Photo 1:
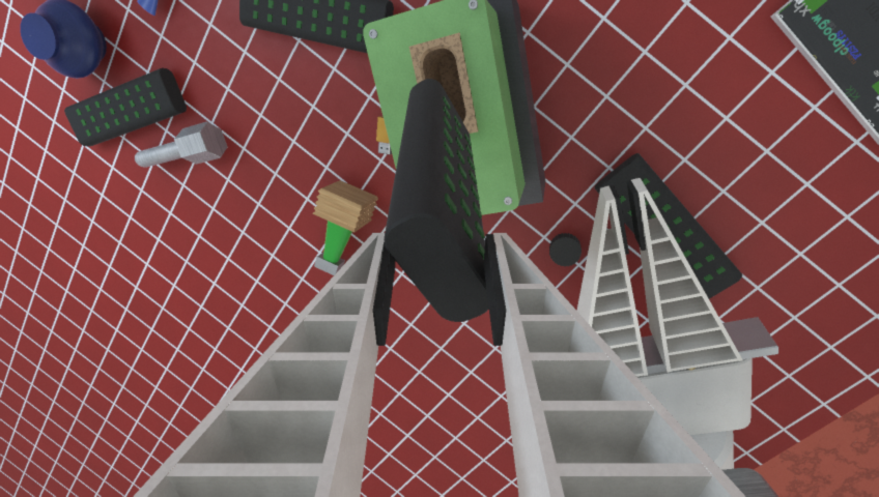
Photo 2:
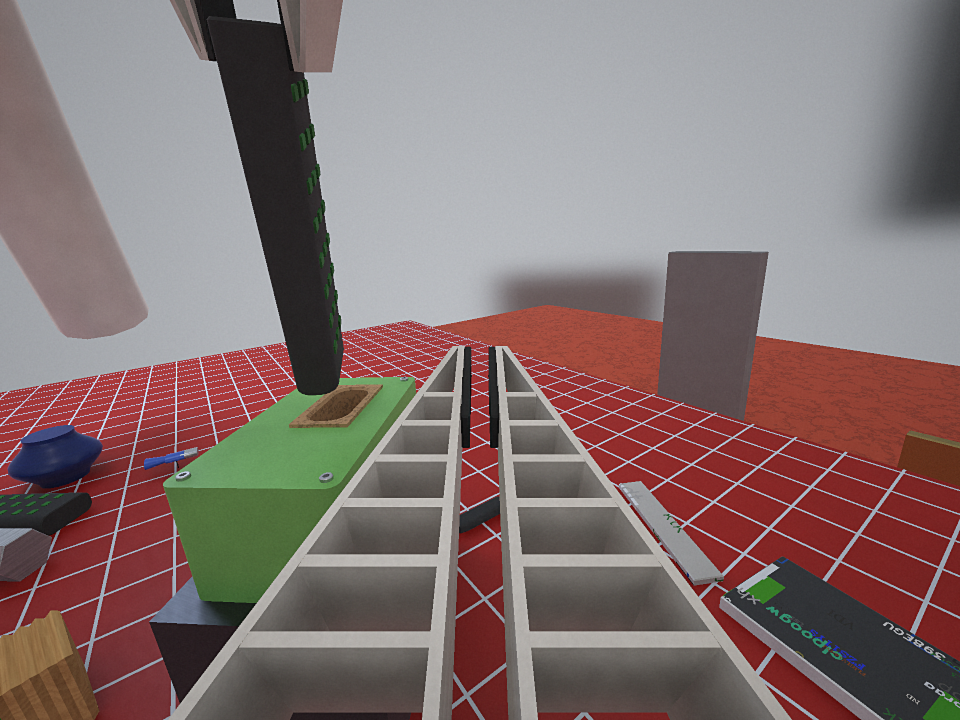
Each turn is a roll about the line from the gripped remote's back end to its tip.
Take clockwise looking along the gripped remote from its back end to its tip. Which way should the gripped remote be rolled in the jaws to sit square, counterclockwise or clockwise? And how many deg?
30 deg clockwise
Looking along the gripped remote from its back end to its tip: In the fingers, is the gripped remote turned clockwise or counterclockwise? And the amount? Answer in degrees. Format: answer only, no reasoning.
30 deg counterclockwise
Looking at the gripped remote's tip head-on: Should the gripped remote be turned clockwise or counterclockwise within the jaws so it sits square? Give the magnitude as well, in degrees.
30 deg counterclockwise
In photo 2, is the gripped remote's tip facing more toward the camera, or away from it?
away
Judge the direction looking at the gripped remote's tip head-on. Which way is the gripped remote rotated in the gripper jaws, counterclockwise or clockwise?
clockwise
